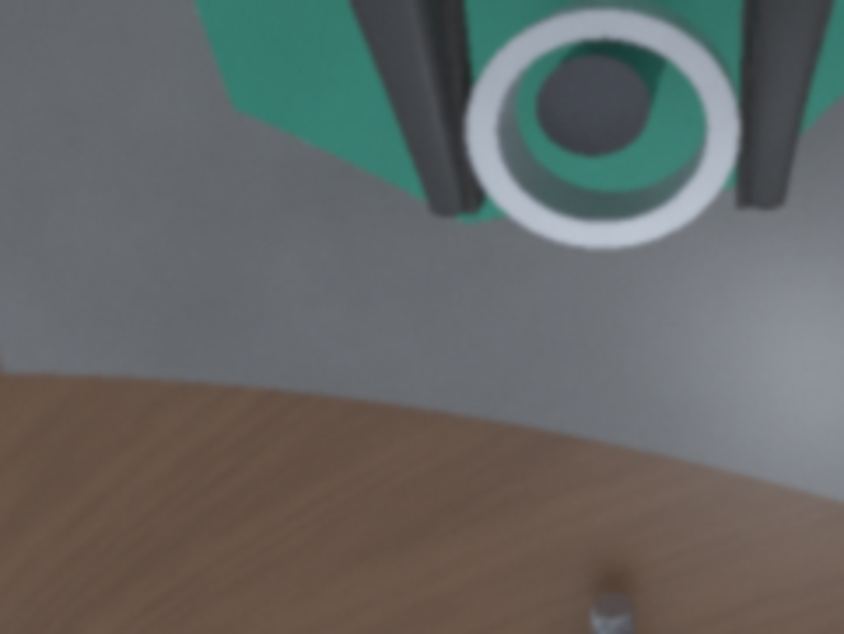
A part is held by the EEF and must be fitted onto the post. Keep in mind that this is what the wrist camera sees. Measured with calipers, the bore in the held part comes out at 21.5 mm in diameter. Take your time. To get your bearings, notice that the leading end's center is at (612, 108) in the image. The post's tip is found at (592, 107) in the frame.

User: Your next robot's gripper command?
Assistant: It's lined up and straight, so guide it straight on.
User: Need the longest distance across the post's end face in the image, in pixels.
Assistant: 115
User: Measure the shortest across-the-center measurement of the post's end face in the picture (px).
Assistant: 100
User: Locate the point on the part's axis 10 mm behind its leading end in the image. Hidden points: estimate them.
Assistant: (602, 129)
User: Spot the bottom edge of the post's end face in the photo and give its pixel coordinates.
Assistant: (595, 157)
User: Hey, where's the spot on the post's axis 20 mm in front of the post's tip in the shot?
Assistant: (568, 152)
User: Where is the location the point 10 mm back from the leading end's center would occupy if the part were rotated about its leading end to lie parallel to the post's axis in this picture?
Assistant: (602, 129)
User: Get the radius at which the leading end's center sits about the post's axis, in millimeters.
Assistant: 2.3
